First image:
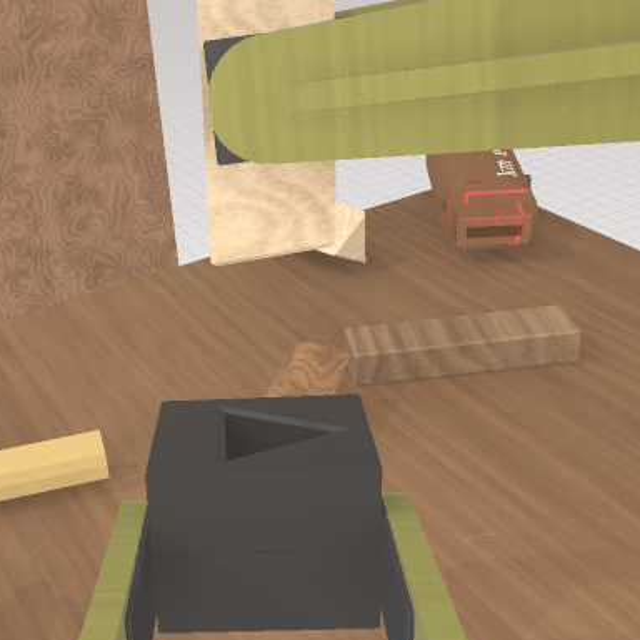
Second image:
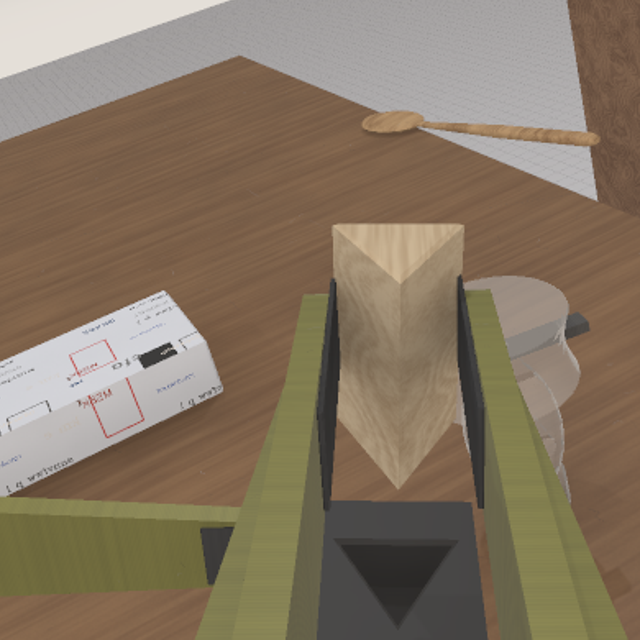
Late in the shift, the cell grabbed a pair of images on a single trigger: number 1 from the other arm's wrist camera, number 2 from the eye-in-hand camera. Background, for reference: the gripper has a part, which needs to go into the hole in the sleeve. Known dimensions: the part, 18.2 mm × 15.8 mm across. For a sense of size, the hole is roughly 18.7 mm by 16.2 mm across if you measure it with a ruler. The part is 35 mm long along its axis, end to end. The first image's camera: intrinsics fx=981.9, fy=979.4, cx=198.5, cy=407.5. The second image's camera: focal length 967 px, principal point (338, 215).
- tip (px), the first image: (254, 250)
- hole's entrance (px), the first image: (261, 431)
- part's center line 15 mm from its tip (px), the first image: (249, 131)
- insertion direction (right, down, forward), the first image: [0.06, 0.93, 0.36]
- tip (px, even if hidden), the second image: (397, 443)
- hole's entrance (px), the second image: (396, 567)
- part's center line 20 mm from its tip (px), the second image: (398, 331)
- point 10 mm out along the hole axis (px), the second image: (396, 520)
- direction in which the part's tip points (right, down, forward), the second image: [0.02, 0.89, 0.45]
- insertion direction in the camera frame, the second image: [0.02, 0.89, 0.45]
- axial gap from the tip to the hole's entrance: 0.0254 m
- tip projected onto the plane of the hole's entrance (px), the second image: (396, 567)
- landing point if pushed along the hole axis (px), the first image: (260, 431)
